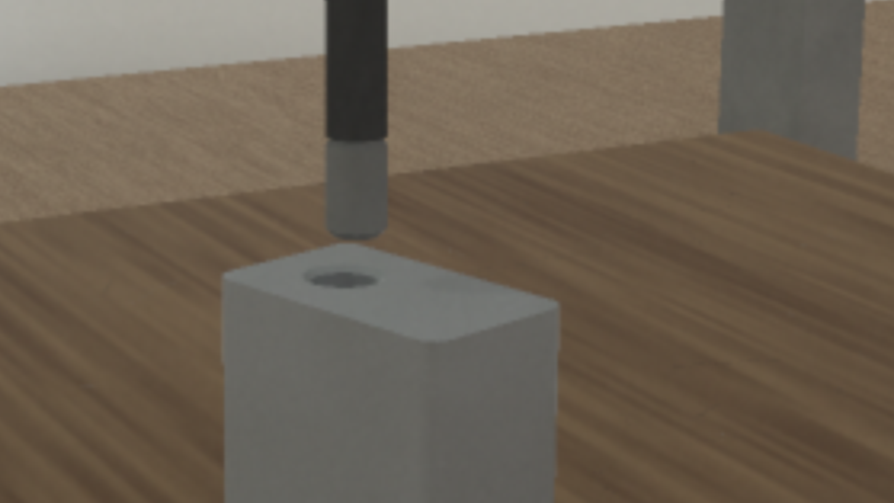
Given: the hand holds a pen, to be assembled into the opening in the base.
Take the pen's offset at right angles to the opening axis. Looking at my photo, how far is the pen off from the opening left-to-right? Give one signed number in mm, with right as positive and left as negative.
+1.5 mm
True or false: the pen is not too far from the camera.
True
